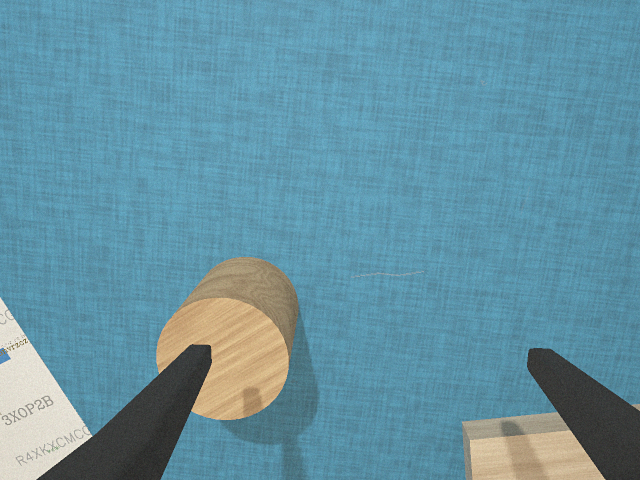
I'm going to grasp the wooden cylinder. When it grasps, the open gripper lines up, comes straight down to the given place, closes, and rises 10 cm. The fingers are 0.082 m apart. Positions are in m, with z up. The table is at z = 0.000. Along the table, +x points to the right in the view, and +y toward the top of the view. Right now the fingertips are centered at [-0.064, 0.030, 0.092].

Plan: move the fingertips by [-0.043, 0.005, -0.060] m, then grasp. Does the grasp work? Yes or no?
No
